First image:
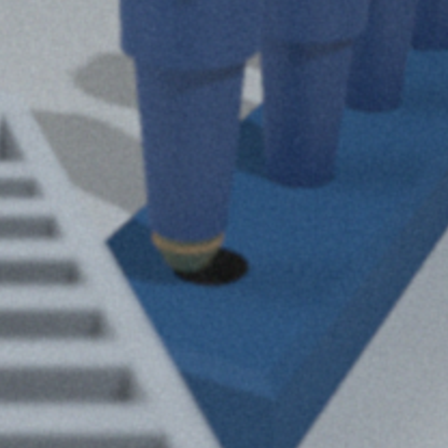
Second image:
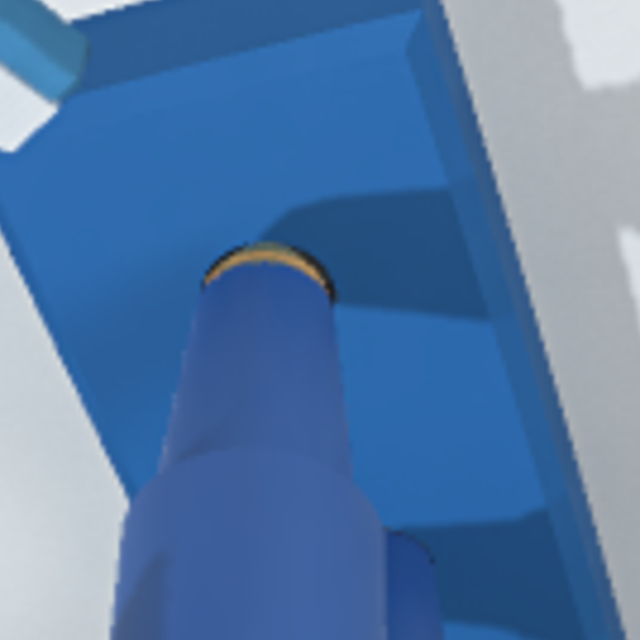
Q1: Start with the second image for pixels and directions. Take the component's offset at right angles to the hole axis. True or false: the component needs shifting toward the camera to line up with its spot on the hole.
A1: False
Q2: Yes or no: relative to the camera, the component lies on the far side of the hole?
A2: No
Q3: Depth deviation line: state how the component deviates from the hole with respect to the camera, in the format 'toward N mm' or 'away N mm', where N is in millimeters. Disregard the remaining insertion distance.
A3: toward 4 mm
